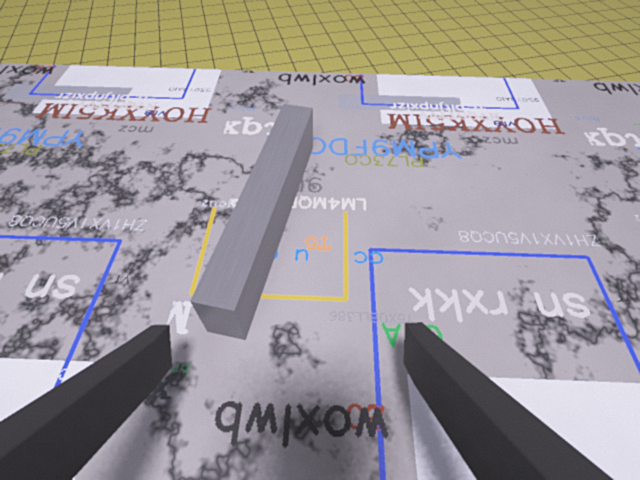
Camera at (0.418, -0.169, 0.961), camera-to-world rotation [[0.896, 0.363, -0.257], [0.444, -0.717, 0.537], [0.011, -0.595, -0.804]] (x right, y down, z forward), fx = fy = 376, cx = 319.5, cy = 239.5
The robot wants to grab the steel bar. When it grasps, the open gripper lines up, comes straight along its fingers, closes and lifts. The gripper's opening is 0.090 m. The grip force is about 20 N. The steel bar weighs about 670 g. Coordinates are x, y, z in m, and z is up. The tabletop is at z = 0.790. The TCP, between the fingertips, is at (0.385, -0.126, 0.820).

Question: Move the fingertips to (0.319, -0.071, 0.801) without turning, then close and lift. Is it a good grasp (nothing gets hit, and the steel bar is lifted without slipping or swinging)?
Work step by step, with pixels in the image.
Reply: Open fingertips: (151, 220) and (315, 220)
Their height above the table: 0.011 m
Way in: clear.
The fingers overlap it by 0.038 m from their tips.
Width at the pads: 0.026 m
Once gripped, the pads press on it head-on.
Weight: about 670 g
Center of mass: (267, 204)
The pads can hold that.
Answer: Yes.
